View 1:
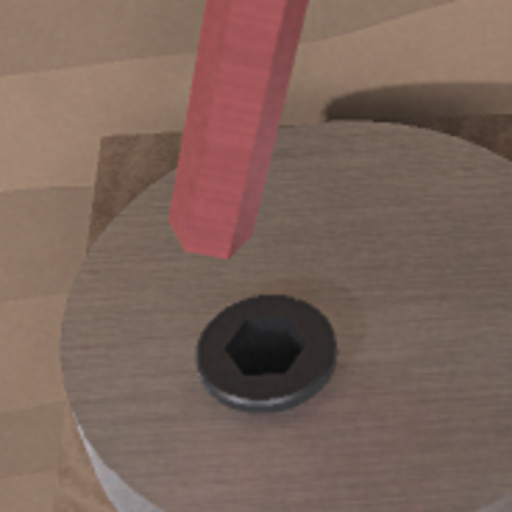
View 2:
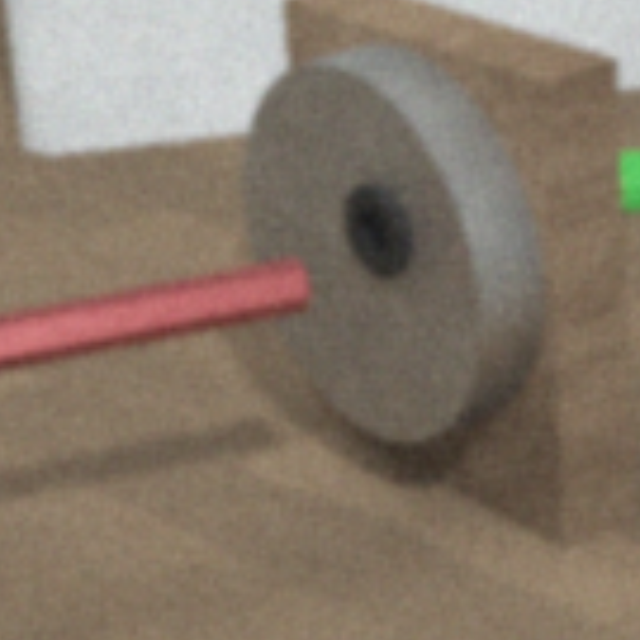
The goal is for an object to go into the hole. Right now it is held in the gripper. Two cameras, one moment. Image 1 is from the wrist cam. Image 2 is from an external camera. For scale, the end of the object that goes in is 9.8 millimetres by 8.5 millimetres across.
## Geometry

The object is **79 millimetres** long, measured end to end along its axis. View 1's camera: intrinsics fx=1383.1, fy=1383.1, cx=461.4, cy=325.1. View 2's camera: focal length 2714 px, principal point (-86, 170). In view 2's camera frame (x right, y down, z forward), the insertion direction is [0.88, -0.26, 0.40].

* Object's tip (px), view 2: (303, 283)
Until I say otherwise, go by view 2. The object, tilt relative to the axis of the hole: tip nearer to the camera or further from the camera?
Nearer
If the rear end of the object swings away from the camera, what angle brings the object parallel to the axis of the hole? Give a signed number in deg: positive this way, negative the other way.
-15
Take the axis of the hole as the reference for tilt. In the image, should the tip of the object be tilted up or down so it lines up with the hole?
up
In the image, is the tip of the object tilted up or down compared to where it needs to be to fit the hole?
down
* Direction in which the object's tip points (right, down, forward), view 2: [0.97, -0.18, 0.15]
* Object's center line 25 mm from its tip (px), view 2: (166, 310)
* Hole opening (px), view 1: (265, 346)
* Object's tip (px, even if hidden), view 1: (209, 231)
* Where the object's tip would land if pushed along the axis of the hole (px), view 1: (231, 329)
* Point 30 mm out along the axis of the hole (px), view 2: (232, 279)
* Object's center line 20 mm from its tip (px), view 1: (235, 106)
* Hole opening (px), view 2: (372, 232)
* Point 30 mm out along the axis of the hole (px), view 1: (233, 177)
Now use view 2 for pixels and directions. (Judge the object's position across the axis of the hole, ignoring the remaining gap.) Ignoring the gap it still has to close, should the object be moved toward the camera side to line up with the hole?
No
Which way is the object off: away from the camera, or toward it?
toward
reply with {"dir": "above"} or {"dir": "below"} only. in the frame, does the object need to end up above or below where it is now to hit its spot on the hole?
{"dir": "above"}
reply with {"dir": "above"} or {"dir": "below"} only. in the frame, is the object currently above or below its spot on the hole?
{"dir": "below"}
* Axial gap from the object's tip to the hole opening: 18 mm
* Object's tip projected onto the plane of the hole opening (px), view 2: (388, 255)
